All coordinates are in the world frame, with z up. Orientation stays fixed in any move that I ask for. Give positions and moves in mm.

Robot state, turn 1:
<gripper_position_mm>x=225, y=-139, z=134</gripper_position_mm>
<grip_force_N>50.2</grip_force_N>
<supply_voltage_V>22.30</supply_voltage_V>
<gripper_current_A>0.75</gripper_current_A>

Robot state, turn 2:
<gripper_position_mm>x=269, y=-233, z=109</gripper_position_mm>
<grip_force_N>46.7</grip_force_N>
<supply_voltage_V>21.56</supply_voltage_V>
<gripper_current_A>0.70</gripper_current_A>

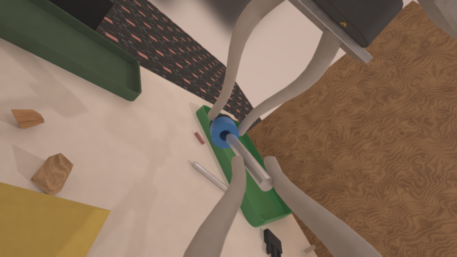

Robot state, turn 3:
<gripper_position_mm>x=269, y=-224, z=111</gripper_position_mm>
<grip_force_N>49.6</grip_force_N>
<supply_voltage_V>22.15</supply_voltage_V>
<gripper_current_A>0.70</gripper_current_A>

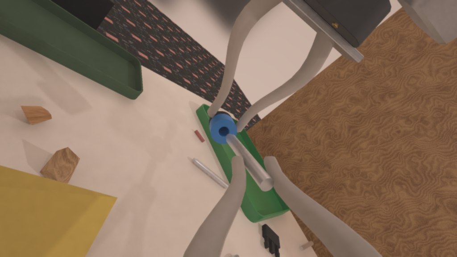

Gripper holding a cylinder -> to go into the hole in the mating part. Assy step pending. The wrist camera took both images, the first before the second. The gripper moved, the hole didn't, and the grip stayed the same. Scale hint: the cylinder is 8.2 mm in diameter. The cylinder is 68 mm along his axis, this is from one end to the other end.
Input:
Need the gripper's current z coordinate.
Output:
111 mm
